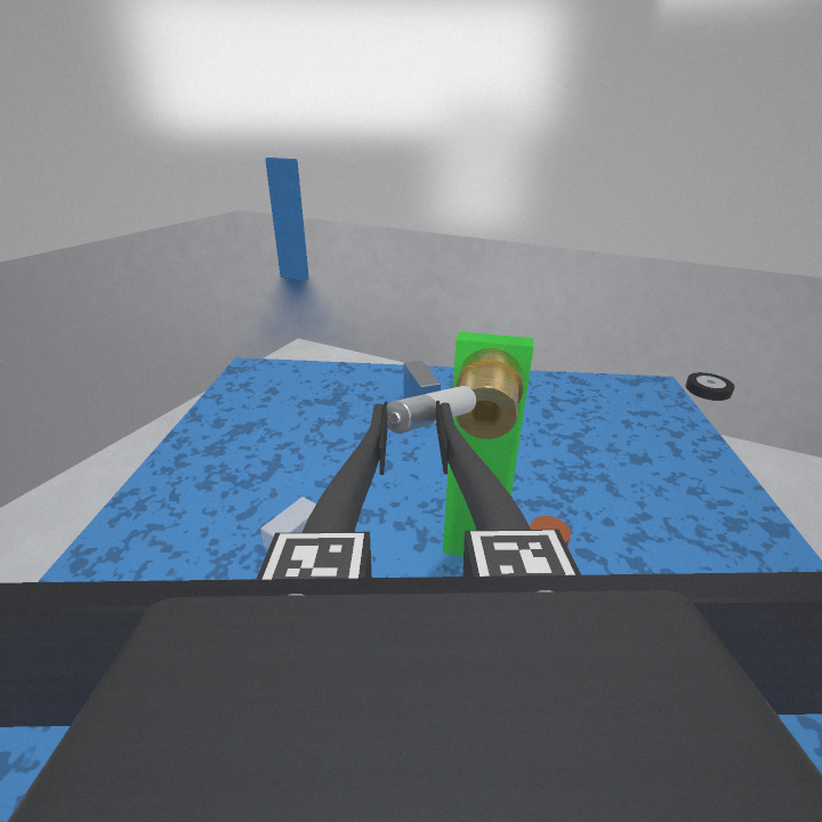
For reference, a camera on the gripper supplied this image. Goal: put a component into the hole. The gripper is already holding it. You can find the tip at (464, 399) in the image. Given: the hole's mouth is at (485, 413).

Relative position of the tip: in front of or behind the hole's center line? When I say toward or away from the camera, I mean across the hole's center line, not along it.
in front
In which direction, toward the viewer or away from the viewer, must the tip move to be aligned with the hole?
away
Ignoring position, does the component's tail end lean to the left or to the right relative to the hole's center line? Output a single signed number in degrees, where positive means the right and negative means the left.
-25
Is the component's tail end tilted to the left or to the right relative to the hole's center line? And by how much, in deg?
left, 25°
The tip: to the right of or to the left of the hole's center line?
left
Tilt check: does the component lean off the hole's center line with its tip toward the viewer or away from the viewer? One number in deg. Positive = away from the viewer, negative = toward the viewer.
17
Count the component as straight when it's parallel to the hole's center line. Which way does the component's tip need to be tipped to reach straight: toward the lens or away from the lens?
Toward the lens, by 17°.
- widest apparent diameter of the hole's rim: 32 px
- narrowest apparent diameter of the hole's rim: 27 px
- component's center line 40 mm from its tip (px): (404, 415)
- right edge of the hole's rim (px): (501, 416)
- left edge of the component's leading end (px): (453, 396)
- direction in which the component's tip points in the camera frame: [0.57, -0.15, 0.81]
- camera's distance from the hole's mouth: 20.3 cm
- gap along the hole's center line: 7 mm
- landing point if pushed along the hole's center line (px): (466, 390)
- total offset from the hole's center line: 13 mm
